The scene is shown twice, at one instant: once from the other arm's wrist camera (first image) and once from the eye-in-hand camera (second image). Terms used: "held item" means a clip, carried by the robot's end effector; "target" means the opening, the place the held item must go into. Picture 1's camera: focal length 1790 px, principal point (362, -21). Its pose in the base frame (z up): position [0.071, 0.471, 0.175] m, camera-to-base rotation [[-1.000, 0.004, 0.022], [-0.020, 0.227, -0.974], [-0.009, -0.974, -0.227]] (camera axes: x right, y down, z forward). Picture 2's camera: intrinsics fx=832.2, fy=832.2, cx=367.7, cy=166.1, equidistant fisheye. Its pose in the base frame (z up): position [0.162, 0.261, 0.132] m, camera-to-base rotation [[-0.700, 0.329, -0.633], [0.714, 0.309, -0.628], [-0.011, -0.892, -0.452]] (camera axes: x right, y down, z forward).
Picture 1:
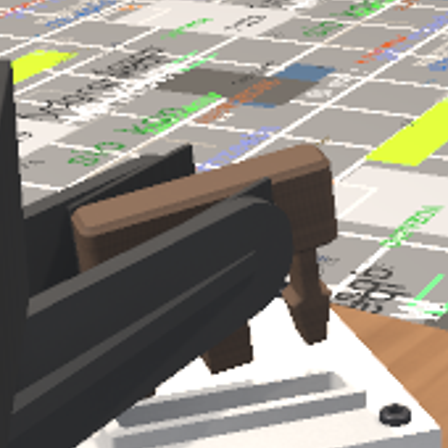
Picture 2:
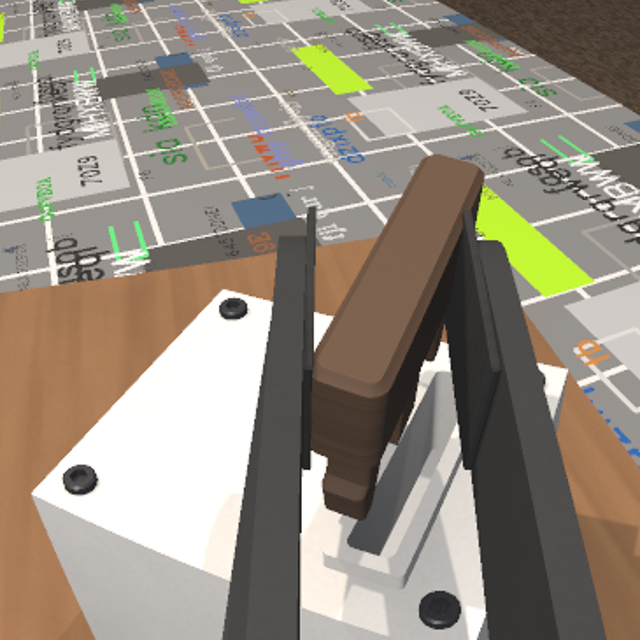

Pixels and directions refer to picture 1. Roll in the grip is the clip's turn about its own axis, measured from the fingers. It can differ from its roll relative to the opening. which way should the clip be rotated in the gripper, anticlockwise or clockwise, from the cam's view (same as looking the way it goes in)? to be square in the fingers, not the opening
anticlockwise

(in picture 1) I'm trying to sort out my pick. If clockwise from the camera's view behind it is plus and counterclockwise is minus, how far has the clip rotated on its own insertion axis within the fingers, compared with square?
23°

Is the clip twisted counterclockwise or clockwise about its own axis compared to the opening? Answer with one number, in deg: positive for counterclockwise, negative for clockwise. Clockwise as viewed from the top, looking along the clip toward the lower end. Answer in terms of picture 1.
2

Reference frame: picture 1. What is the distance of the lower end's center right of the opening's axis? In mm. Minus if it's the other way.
-0.5

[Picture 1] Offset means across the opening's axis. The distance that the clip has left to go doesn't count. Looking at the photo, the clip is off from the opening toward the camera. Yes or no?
No

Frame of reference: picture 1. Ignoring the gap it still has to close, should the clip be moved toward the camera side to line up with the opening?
Yes

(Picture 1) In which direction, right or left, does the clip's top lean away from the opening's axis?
left

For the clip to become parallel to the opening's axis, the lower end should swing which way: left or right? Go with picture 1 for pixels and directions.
left

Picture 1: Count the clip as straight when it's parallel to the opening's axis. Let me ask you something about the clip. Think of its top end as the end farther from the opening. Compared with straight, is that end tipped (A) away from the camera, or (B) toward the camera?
B

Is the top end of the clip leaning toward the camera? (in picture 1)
Yes

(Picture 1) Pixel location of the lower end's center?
(227, 361)

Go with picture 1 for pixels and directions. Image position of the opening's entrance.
(231, 398)

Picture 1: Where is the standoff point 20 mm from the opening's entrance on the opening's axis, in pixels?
(228, 281)

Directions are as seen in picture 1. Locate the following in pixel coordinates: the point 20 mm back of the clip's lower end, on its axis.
(212, 256)

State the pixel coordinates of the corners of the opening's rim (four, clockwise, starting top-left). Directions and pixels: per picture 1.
(110, 410), (335, 370), (349, 387), (120, 429)

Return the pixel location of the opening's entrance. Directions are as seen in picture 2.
(417, 454)

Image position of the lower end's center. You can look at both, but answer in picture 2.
(386, 421)

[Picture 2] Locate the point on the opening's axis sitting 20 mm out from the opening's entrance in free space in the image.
(421, 347)

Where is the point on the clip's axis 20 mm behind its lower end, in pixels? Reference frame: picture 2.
(399, 328)

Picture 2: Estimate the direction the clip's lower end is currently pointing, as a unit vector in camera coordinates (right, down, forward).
[-0.06, 0.79, 0.60]

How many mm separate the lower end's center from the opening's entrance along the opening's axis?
4.0 mm

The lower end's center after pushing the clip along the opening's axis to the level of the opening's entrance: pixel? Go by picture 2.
(386, 440)

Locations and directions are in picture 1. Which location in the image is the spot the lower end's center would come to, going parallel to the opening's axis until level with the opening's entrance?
(228, 384)
